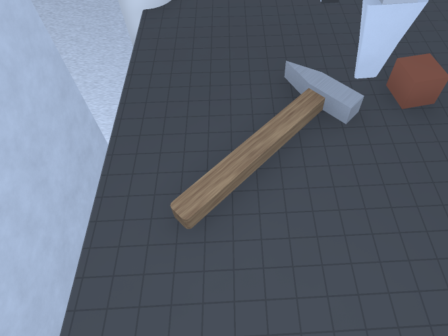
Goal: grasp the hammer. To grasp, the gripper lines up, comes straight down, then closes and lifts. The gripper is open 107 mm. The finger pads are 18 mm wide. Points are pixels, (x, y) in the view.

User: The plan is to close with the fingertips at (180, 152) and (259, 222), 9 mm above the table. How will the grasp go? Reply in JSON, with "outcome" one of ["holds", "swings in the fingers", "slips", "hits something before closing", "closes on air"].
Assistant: {"outcome": "swings in the fingers"}
